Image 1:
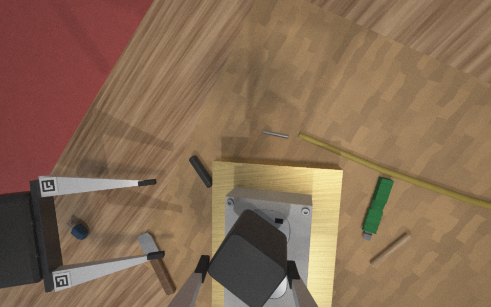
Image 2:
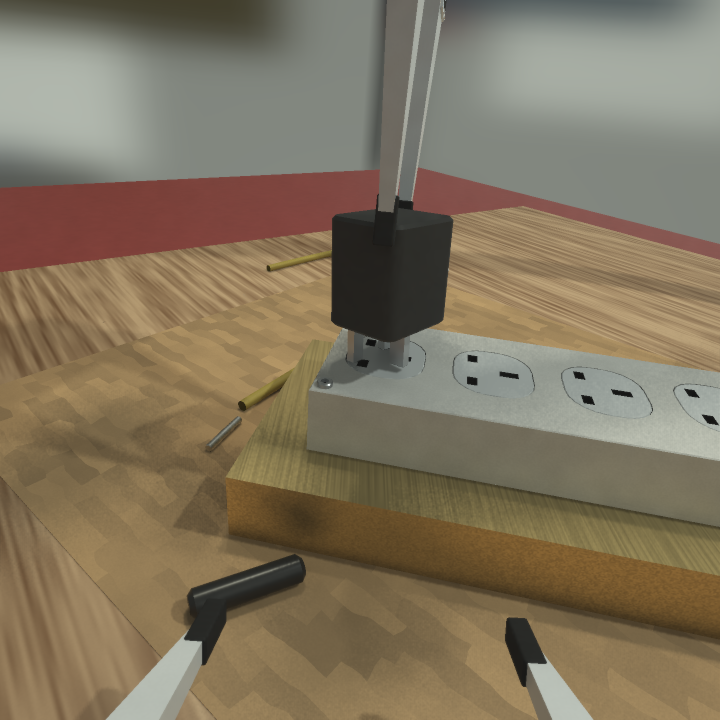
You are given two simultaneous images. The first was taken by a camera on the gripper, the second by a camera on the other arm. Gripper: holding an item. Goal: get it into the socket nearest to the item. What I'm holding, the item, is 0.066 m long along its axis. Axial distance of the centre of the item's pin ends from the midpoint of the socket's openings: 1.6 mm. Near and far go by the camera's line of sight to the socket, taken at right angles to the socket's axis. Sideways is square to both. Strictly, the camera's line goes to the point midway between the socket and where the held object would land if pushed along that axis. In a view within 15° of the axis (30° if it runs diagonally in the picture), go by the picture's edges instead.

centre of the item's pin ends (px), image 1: (258, 229)
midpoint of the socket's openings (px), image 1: (266, 229)
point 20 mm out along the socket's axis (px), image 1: (262, 240)
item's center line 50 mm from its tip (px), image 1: (249, 258)
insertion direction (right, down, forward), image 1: [0.26, -0.12, 0.96]
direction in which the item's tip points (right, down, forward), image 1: [0.18, -0.06, 0.98]
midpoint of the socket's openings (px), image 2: (386, 355)
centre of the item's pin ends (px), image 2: (385, 359)
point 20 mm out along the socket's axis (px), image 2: (390, 317)
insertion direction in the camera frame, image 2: [-0.08, 0.87, 0.48]
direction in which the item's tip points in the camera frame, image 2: [-0.03, 0.91, 0.40]
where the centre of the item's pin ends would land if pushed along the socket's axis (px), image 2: (385, 362)
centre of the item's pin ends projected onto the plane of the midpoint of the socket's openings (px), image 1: (258, 228)
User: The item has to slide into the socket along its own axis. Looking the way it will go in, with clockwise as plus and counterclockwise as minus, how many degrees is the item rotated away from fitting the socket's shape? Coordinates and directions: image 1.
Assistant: +31°
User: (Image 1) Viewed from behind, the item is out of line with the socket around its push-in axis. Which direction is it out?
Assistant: Clockwise
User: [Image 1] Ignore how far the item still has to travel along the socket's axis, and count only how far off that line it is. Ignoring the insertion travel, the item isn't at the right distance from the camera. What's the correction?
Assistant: Bring it closer to the camera.
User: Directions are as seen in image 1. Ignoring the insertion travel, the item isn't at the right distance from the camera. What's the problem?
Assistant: It's too far from the camera.
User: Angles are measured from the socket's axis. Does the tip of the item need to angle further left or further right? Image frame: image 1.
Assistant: Further right
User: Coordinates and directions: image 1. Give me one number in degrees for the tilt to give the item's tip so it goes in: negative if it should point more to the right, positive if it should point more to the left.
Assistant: -3°
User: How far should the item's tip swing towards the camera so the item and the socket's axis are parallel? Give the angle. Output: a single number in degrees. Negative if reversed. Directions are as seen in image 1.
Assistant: 5
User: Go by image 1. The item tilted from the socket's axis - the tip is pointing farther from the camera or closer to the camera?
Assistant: farther
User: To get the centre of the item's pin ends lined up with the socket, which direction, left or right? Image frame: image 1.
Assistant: right
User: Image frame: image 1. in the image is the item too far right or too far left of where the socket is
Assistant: too far left
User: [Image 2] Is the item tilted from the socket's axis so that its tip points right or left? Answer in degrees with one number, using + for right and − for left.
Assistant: 3
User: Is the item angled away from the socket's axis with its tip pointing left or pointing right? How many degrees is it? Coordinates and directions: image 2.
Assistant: right, 3°
